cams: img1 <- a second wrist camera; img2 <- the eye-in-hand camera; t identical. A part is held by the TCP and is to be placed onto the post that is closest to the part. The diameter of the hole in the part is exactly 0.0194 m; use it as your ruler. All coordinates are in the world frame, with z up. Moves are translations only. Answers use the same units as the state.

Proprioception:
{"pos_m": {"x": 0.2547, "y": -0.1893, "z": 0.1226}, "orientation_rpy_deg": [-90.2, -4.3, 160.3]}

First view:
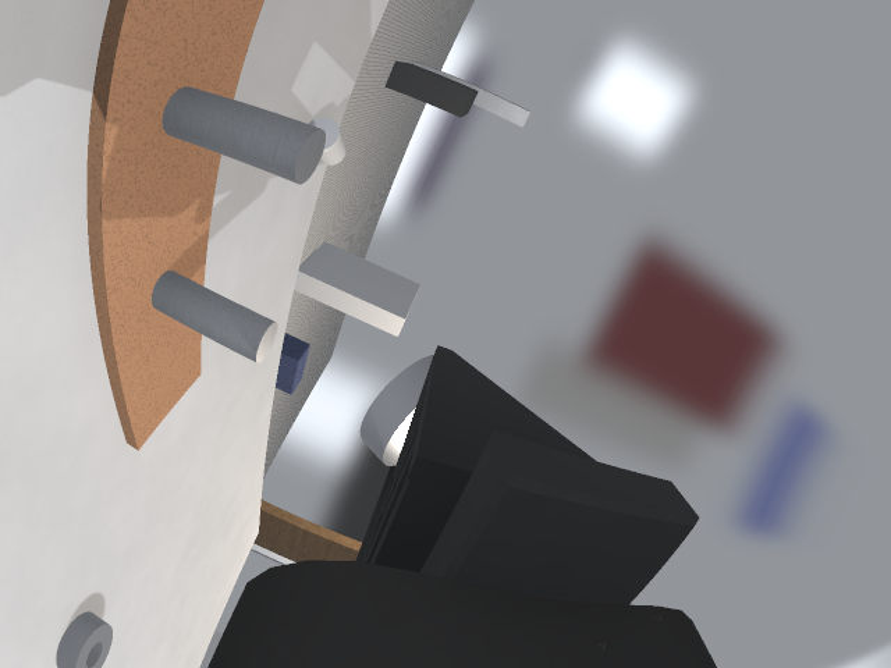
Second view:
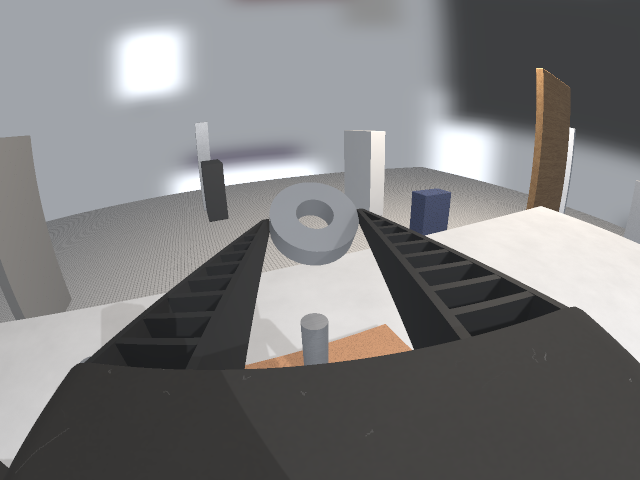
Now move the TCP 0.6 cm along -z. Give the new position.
{"x": 0.2547, "y": -0.1893, "z": 0.1166}

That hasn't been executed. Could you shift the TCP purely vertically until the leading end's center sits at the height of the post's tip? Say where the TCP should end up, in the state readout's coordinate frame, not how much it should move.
{"x": 0.2547, "y": -0.1893, "z": 0.0656}
